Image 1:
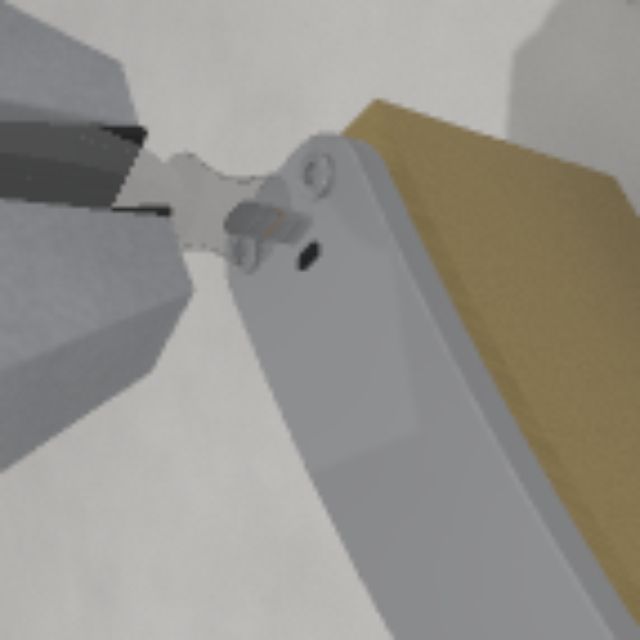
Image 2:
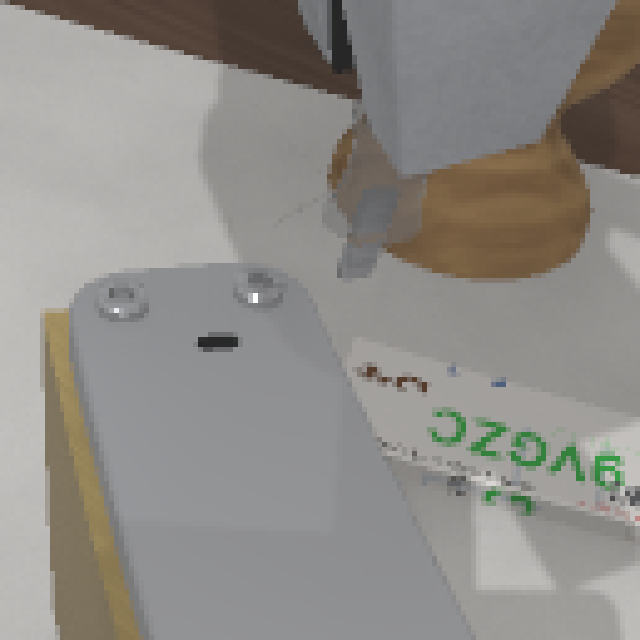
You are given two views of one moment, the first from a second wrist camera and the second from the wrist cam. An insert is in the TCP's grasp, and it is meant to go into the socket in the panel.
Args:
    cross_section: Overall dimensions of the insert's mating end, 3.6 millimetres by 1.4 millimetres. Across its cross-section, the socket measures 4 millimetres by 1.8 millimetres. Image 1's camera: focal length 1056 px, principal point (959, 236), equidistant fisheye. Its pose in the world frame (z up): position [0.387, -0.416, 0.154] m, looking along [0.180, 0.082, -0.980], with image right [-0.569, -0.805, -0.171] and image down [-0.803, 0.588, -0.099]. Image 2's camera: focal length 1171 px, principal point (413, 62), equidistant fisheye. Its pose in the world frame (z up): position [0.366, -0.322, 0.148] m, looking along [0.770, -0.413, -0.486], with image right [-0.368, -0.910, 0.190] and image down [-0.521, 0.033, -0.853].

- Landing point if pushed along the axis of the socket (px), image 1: (383, 242)
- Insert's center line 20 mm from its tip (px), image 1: (151, 200)
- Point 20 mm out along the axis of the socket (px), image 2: (239, 178)
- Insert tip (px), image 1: (301, 229)

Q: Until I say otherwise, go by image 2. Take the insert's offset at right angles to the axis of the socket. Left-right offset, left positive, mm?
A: -11 mm

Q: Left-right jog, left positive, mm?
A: 11 mm
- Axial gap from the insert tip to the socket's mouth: 13 mm
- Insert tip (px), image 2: (354, 273)
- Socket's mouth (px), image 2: (218, 342)
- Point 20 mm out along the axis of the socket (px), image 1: (172, 238)
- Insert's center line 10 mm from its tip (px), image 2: (382, 187)

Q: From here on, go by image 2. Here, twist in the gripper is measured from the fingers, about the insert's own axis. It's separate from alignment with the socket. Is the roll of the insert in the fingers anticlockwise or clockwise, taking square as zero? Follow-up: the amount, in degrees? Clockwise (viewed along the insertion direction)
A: Can't tell exactly from this view: probably between 10° clockwise and 23° anticlockwise. I'd look again from closer, or from another side.

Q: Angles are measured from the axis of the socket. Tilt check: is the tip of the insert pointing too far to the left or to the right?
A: left

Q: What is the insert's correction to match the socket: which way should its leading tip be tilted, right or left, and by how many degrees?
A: Right, 5 degrees
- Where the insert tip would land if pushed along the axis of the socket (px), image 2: (333, 370)
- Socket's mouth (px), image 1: (308, 256)

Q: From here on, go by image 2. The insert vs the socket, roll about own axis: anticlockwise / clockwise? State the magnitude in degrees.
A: Hard to tell from this view: somewhere between 19° clockwise and 13° anticlockwise. I'd look again from closer, or from another side.
